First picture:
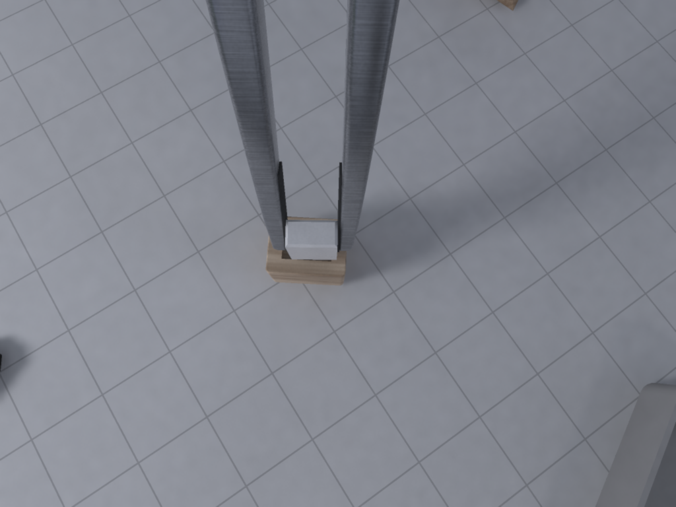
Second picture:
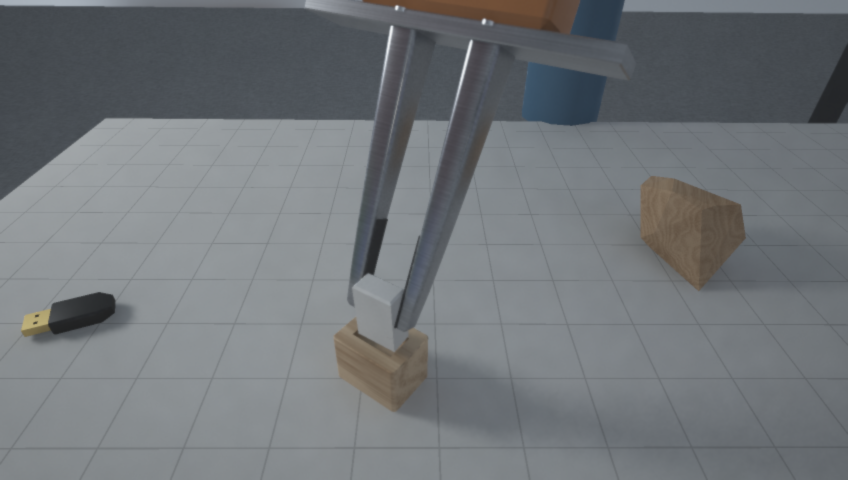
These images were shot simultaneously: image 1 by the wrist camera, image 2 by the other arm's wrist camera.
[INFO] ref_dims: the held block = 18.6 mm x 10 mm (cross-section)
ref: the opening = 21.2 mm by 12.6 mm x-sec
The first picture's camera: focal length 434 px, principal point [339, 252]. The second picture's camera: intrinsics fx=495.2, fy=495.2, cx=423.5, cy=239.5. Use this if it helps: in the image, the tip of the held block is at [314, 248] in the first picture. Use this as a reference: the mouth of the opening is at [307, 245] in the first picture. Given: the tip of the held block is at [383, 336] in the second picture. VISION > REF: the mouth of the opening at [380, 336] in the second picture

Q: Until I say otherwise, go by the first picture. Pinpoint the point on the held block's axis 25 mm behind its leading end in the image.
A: [311, 235]
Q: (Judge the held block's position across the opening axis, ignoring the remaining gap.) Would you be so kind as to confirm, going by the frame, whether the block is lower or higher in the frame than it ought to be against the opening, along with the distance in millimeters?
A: Lower, 2 mm
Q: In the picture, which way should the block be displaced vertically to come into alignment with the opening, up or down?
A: Up
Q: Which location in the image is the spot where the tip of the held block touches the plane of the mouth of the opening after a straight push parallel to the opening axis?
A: [314, 250]
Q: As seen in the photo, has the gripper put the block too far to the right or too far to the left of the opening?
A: It has put it too far to the right.
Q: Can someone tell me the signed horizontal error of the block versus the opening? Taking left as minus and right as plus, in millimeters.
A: +3 mm
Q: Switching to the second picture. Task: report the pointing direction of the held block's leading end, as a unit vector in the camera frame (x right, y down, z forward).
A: [0.02, 0.79, 0.62]
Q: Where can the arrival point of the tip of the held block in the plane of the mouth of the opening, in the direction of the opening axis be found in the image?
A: [383, 342]
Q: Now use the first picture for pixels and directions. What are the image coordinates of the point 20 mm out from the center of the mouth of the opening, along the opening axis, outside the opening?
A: [304, 233]
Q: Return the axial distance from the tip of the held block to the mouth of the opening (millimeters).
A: 4 mm
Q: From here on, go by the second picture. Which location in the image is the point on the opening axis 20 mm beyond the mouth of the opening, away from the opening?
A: [378, 302]
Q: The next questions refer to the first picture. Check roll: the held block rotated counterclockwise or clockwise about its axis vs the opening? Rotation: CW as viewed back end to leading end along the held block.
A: Counterclockwise
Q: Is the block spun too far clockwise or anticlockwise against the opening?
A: anticlockwise
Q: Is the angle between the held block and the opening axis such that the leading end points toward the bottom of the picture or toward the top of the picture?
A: Up
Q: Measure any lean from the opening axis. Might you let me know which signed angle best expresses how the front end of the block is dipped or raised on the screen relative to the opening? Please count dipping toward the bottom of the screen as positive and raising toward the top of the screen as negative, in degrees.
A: -2°
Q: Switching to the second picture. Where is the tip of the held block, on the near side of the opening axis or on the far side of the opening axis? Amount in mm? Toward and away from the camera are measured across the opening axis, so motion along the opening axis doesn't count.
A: Near side, 4 mm
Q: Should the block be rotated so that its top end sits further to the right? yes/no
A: yes
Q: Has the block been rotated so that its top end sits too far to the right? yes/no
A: no
